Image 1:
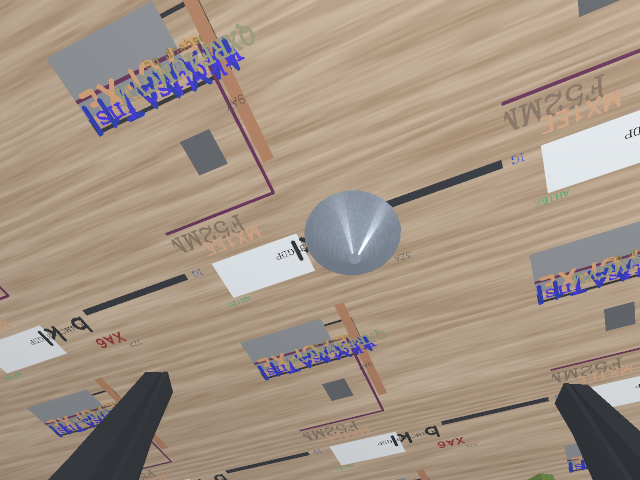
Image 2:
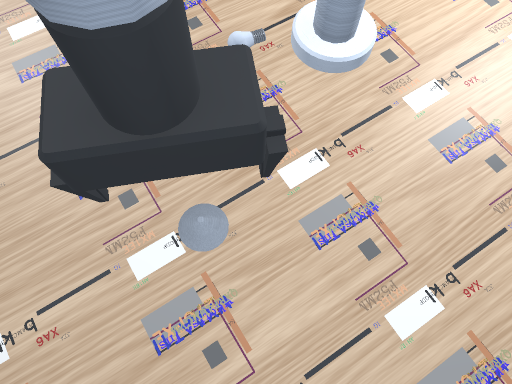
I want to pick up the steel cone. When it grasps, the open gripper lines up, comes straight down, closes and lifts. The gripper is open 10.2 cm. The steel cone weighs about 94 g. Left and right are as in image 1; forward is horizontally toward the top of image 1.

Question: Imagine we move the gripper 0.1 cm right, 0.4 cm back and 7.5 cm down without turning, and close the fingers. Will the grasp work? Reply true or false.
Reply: false

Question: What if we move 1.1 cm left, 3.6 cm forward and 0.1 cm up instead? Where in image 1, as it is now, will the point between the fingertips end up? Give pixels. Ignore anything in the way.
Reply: [321, 274]

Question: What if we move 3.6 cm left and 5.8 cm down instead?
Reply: [261, 265]
